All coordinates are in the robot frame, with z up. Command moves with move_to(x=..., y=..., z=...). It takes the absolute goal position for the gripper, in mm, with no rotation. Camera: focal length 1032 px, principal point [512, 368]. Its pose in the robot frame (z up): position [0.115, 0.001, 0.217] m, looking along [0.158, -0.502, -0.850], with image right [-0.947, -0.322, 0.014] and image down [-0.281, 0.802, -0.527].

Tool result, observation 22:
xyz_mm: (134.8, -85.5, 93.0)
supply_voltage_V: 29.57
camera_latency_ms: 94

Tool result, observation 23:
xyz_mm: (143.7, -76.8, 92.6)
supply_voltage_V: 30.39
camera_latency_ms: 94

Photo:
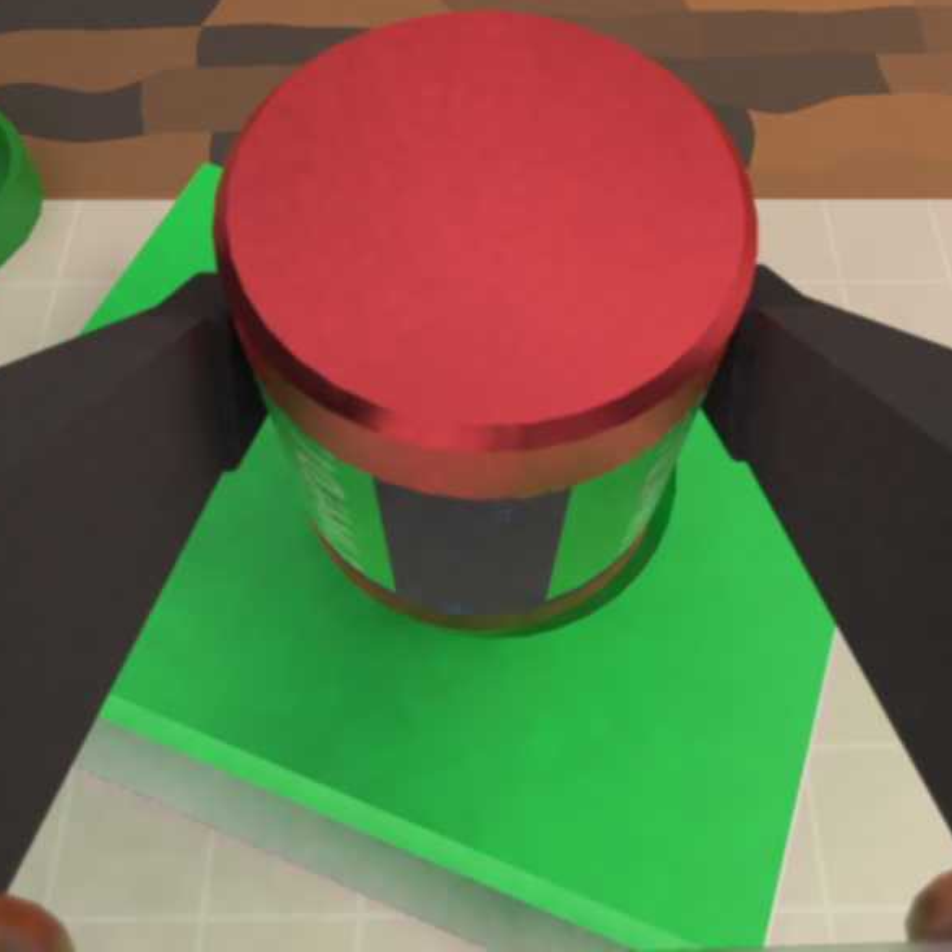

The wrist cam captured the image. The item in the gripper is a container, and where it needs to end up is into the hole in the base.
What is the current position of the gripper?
(143.7, -76.8, 92.6)
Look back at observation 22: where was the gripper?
(134.8, -85.5, 93.0)
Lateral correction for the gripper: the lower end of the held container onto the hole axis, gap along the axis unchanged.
move_to(x=143.0, y=-82.3, z=92.6)
